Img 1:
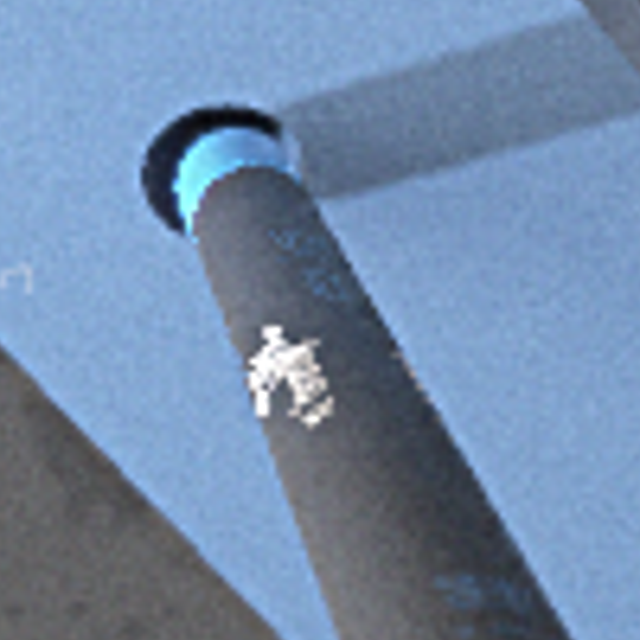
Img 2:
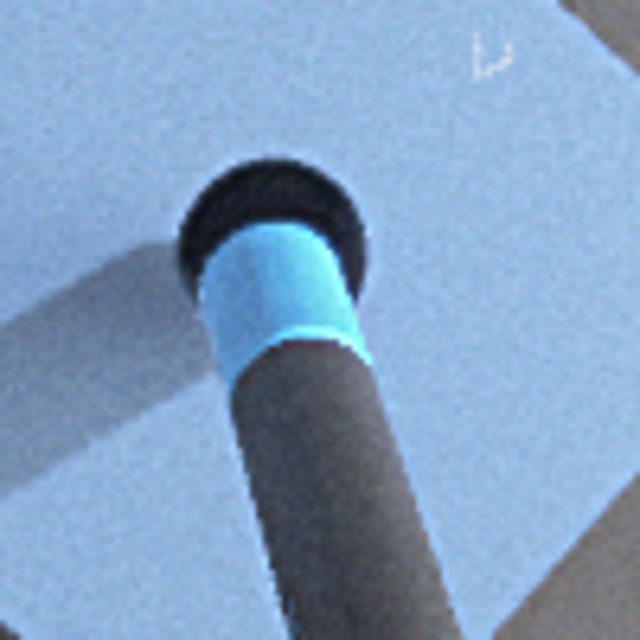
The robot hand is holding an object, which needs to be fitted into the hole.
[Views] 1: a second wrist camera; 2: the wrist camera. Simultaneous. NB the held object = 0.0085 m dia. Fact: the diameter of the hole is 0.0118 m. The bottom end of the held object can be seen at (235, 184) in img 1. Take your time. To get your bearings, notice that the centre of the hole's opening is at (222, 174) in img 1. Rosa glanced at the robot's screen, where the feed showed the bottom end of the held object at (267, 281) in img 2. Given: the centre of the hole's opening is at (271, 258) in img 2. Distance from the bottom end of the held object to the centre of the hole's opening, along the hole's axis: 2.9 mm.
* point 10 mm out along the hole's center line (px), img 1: (238, 248)
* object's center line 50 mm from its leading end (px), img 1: (317, 357)
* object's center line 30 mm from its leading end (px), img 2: (347, 547)
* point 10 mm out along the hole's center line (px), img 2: (280, 280)
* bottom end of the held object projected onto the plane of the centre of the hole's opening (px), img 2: (264, 275)
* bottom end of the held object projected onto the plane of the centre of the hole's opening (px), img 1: (230, 163)
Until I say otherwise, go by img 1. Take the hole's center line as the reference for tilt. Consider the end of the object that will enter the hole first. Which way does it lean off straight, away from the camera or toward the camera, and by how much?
Away from the camera, 20°
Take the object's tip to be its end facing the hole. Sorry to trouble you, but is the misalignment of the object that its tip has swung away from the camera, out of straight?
Yes
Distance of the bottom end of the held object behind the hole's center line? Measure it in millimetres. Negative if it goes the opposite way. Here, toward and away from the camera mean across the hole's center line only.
-0.8
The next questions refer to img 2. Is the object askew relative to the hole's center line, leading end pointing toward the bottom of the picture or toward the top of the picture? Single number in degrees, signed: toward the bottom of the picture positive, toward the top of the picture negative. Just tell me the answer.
-19
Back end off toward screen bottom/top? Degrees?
Toward screen bottom, 19°
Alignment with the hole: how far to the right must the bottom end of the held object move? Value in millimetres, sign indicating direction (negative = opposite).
+0.4
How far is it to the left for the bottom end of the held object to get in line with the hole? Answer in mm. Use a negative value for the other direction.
-0.4
